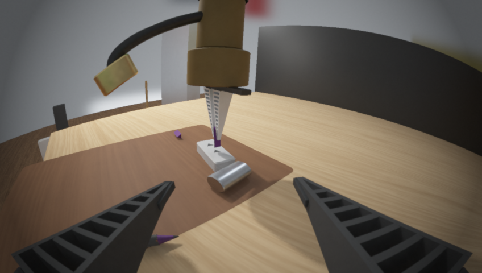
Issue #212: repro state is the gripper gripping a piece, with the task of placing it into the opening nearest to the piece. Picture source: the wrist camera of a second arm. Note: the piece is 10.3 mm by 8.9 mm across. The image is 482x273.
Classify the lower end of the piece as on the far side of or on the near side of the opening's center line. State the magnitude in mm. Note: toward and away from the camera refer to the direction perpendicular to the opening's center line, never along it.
Unclear from this view: probably between 12.0 mm to the near side and 2.0 mm to the far side. A closer look or another angle would help.
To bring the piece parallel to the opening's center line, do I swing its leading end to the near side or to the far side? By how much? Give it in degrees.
Unclear from this view: somewhere between 20° to the near side and 15° to the far side. A closer look or another angle would help.
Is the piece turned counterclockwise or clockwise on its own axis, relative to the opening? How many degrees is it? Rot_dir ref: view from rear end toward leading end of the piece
Unclear from this view: probably between 30° clockwise and 35° counterclockwise. A closer look or another angle would help.
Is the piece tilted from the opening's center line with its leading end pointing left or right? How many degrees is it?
Right, 2°
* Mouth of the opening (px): (216,151)
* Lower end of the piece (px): (216,146)
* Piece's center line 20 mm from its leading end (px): (216,133)
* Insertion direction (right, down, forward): [-0.06, 0.93, 0.36]
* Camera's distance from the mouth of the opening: 25.8 cm
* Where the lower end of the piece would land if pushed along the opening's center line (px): (216,151)
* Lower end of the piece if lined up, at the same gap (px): (216,146)
